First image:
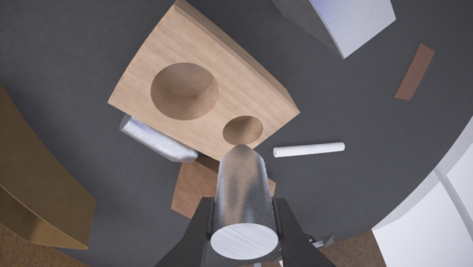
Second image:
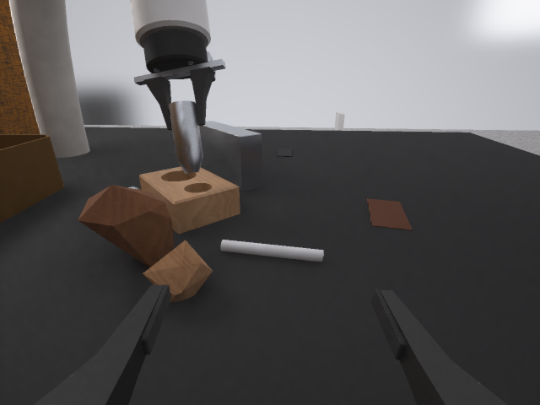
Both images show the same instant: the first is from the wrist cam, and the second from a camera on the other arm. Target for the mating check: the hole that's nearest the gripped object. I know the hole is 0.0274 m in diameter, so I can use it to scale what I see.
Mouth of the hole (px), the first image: (243, 131)
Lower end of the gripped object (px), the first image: (241, 153)
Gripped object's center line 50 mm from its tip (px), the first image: (243, 214)
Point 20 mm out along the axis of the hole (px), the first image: (249, 154)
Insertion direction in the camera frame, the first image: [-0.15, -0.69, 0.71]
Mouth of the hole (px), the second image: (198, 187)
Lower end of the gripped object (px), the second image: (192, 172)
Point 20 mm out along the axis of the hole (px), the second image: (196, 168)
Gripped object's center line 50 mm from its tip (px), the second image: (184, 120)
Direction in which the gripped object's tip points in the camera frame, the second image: [0.12, 0.99, 0.08]
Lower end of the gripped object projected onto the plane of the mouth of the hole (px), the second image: (193, 188)
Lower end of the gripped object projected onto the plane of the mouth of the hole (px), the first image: (237, 135)
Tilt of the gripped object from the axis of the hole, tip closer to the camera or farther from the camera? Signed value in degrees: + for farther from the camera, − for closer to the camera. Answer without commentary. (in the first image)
19
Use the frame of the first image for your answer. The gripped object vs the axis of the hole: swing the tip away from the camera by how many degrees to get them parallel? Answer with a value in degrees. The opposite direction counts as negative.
-19
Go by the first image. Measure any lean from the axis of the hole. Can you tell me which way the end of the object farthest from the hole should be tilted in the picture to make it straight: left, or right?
Right
